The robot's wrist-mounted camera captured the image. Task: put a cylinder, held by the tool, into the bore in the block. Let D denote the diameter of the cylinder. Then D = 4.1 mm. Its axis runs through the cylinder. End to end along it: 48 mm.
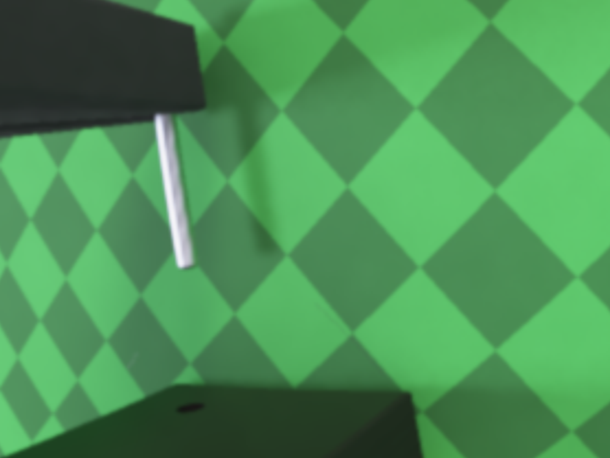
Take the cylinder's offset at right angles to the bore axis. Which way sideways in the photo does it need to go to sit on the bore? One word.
left
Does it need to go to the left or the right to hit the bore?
left
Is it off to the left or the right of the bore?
right
